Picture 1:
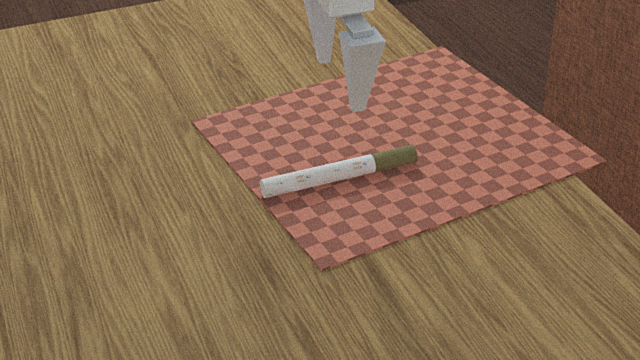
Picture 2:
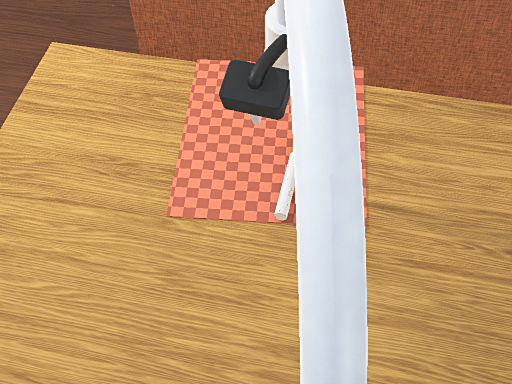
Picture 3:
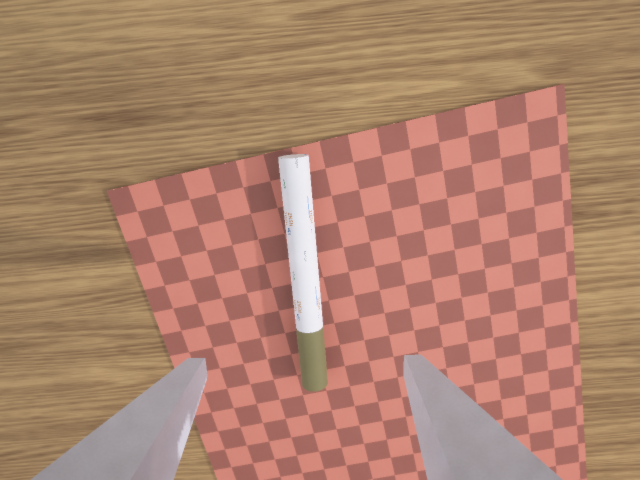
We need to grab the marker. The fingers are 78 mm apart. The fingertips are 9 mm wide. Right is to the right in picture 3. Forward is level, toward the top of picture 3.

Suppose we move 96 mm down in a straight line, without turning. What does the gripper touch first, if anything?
The table
